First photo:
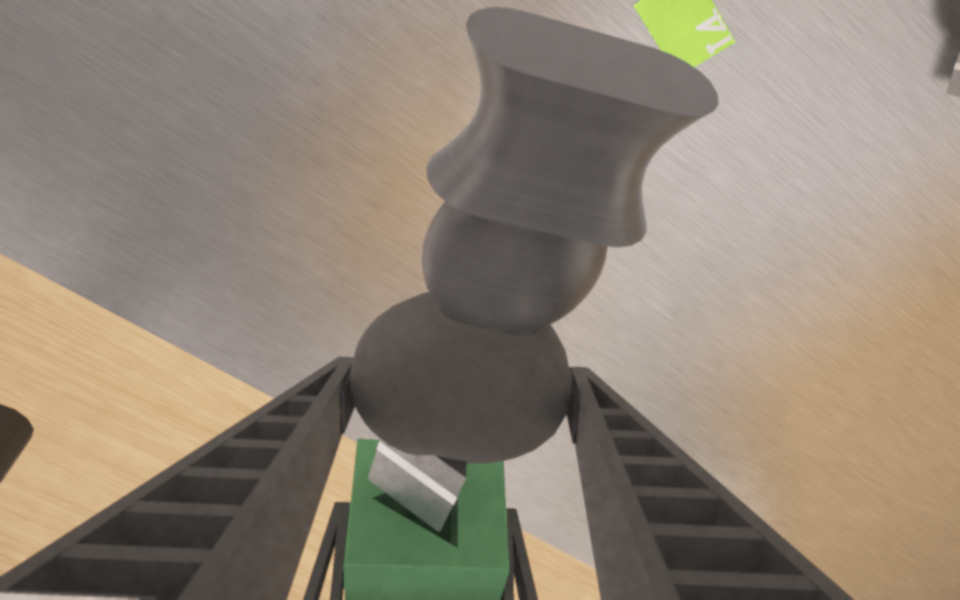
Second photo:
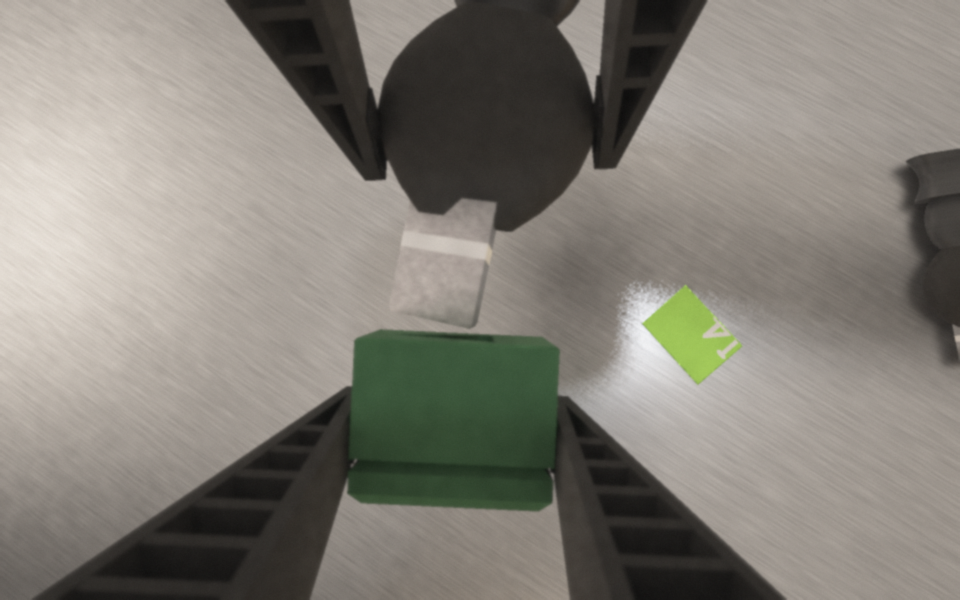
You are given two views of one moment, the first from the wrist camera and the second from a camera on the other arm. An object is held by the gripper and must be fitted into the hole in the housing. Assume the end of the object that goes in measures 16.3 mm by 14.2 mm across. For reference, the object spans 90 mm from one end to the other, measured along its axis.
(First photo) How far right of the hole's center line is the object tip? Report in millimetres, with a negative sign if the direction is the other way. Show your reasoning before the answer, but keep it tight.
Tip at x=417, y=489, hole at x=429, y=500
Gap along the axis ≈ 2.2 mm
Pushed straight in, it lands at x=416, y=495
Its miss has a component of 13.3 px left
Scale that way ≈ 5.33 px/mm
Offset = 13.3 / 5.33 = 2.5 mm
=> -2.5

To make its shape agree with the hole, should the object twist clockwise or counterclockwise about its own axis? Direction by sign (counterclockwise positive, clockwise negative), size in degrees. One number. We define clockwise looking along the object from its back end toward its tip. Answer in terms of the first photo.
3

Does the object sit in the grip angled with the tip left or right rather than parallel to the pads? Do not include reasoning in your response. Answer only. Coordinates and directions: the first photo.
Left

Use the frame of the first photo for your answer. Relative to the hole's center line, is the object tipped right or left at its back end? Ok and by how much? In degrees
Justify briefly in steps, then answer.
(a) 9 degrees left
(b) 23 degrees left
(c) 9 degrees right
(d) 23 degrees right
Tip at x=417, y=489
50 mm back along its center line: x=491, y=310
If it were straight, that would be at x=437, y=306
The difference has a component of 54.2 px right
At about 7.11 px/mm, that's 54.2 / 7.11 = 7.6 mm
Its back end leans asin(7.6 / 50) = 9° that way, so its tip points left
=> c

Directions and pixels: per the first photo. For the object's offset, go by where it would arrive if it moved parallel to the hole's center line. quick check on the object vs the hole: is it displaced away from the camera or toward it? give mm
away from the camera, 0.8 mm

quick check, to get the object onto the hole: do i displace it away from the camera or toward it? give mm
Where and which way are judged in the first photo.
toward the camera, 0.8 mm

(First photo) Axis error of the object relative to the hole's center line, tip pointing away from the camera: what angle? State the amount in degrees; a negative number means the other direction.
-1
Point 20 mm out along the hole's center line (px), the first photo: x=437, y=441
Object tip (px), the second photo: x=445, y=322
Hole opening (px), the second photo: x=459, y=337
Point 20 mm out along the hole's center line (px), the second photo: x=465, y=211
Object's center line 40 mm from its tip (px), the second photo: x=494, y=76
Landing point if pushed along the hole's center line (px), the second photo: x=444, y=336
